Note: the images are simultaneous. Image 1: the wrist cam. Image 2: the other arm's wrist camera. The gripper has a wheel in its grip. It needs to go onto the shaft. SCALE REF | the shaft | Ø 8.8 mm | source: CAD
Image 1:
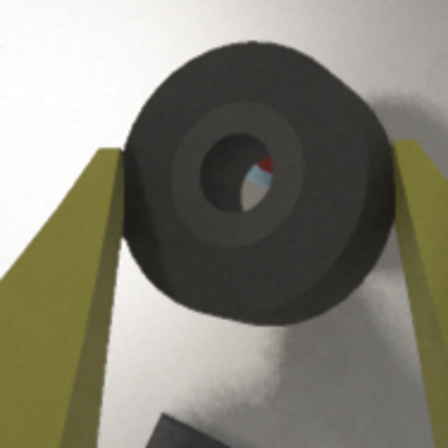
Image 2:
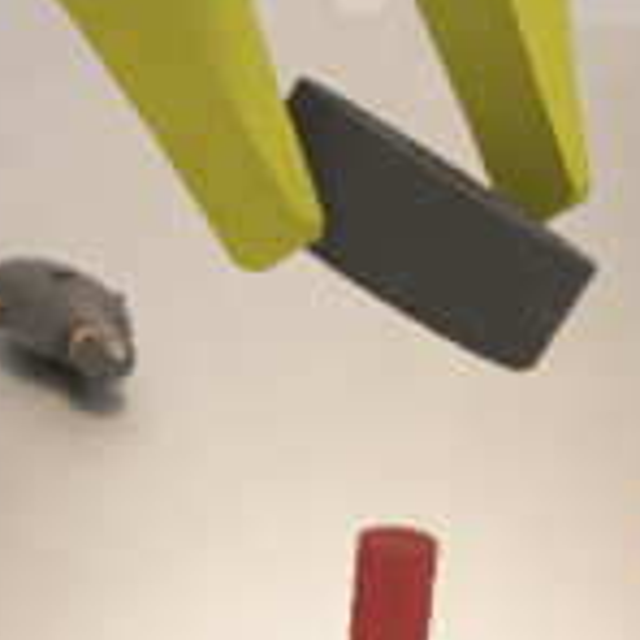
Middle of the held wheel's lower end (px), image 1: (275, 192)
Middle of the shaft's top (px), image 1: (275, 147)
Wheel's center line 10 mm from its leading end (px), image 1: (245, 177)
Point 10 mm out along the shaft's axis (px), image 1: (276, 146)
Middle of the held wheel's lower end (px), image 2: (382, 279)
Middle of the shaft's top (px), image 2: (398, 540)
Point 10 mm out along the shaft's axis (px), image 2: (407, 451)
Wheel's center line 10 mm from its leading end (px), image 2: (433, 198)
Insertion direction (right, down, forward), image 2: [-0.10, 0.94, 0.33]
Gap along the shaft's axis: 26.8 mm
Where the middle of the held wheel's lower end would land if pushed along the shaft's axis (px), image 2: (360, 520)
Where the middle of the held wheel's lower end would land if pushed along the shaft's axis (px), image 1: (272, 187)

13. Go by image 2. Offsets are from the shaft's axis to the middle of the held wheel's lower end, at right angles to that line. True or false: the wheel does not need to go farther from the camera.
True

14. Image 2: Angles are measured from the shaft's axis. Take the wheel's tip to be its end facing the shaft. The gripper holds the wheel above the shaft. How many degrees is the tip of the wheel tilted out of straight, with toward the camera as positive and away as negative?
+8°

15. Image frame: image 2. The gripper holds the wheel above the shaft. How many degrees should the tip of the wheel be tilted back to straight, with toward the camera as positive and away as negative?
-8°

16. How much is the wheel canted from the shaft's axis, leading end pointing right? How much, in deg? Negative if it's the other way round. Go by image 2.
-27

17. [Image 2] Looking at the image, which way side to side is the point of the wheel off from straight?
Left
